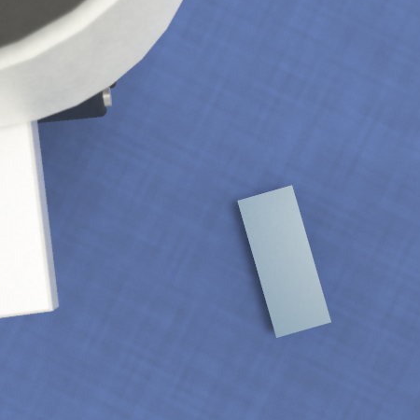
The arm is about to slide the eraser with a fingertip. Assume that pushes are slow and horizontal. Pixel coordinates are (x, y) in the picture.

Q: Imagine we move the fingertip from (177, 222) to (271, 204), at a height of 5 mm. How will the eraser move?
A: It slides, and turns clockwise by about 40° (seen from above).

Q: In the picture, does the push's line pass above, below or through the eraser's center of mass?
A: Above it

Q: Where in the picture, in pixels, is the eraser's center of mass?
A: (283, 260)

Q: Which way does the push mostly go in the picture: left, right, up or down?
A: right
